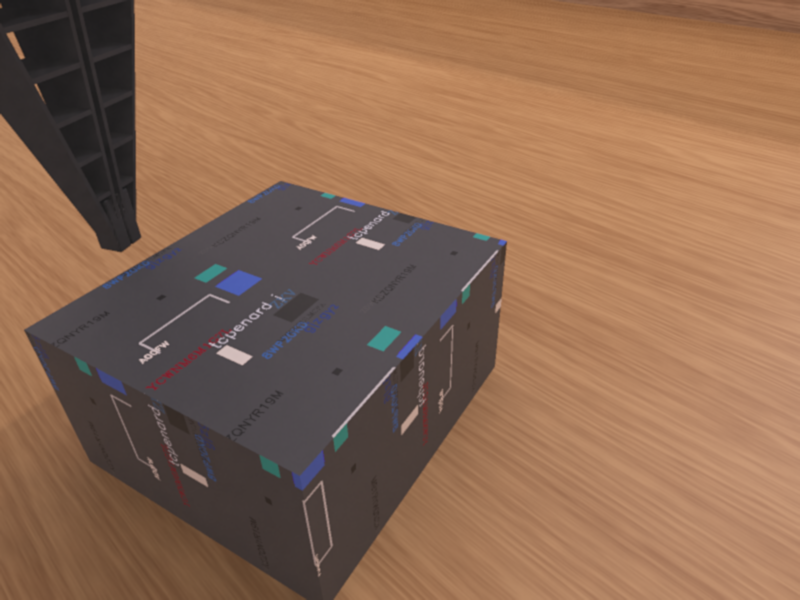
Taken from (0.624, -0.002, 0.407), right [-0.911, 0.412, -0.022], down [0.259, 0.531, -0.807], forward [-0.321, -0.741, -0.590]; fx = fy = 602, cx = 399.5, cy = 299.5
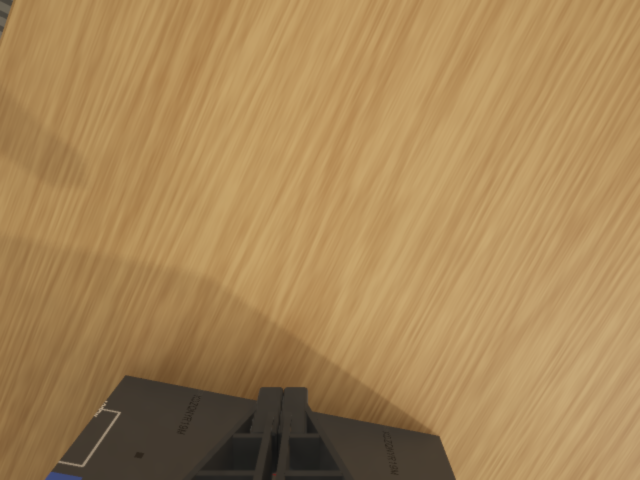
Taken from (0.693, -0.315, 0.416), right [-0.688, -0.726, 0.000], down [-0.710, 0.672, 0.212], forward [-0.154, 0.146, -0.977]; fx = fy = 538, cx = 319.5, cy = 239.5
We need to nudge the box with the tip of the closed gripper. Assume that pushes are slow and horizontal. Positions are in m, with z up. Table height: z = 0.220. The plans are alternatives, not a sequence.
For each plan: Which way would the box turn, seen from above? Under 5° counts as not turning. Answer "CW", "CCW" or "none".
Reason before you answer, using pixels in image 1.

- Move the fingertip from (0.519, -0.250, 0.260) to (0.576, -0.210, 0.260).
Center of mass: (298, 351)
Path: (394, 219) to (309, 288)
Looking along the push, its line passes 0.016 m right of the center of mass.
Pushing on the right turns it counterclockwise.
Answer: CCW

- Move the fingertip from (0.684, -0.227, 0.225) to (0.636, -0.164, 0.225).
Center of mass: (298, 351)
Path: (61, 401) to (202, 472)
Looking along the push, its line passes 0.047 m right of the center of mass.
Pushing on the right turns it counterclockwise.
Answer: CCW

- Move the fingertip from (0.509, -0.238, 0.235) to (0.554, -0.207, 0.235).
Center of mass: (298, 351)
Path: (423, 268) to (364, 326)
The line of the push goes through the center of mass.
That leaves almost no lever to turn it.
Answer: none

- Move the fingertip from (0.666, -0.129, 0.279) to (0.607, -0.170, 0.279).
Center of mass: (298, 351)
Path: (62, 482) to (252, 329)
Looking along the push, its line passes 0.001 m right of the center of mass.
That leaves almost no lever to turn it.
Answer: none
